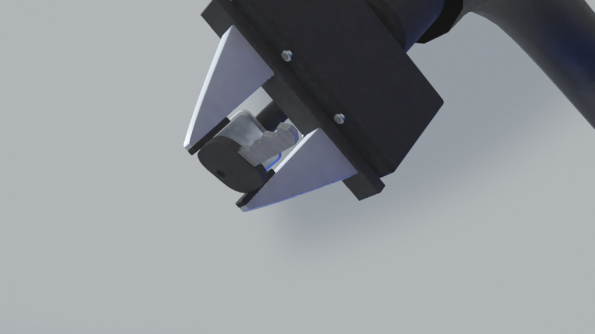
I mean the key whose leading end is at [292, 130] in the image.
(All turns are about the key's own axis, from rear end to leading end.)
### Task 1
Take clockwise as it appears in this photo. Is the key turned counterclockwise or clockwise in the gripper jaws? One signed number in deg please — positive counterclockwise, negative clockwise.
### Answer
9
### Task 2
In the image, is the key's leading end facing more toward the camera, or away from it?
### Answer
Toward
